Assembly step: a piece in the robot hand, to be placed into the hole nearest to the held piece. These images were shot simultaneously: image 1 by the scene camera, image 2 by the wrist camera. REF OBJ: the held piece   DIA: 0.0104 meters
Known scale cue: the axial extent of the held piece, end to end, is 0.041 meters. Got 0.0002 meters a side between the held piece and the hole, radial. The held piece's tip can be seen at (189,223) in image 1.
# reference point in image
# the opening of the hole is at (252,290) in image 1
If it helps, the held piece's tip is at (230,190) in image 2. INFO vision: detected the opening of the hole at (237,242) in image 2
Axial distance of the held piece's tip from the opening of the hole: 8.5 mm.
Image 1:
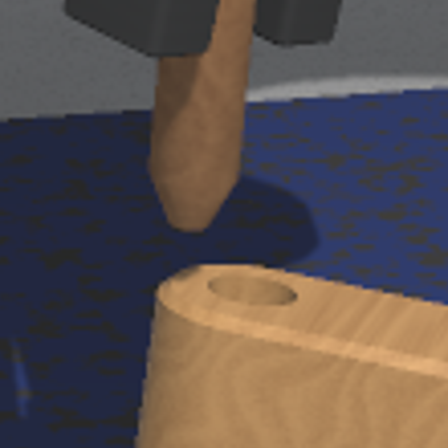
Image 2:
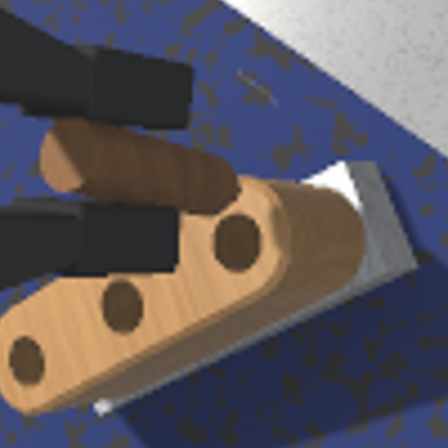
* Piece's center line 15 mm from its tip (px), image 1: (200,99)
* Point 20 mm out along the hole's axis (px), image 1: (276,127)
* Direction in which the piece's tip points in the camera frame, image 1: [-0.08, 0.95, 0.32]
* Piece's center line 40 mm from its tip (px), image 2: (74,154)
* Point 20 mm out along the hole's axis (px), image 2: (170,242)
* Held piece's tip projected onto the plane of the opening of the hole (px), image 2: (256,192)
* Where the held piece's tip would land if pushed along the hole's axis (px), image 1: (179,292)

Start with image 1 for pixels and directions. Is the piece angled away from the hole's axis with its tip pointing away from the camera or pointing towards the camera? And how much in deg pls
Away, 3 degrees

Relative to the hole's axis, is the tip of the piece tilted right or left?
Right

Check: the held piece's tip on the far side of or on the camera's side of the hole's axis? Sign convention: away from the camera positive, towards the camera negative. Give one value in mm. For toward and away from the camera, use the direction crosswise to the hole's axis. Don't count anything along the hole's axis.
-4.8

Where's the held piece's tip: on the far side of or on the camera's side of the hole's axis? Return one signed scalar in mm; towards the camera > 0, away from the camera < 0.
4.8
